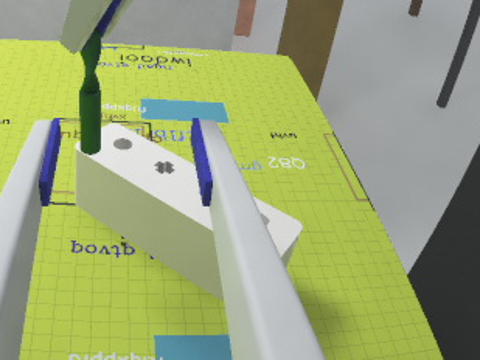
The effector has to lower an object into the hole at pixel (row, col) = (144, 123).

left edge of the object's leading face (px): (82, 149)
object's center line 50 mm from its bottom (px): (89, 60)
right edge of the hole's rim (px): (132, 144)
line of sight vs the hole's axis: 54°
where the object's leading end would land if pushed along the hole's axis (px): (89, 184)
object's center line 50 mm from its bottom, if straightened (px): (93, 61)

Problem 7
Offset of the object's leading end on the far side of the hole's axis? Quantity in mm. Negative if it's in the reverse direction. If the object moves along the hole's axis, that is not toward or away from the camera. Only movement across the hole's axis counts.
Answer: -38
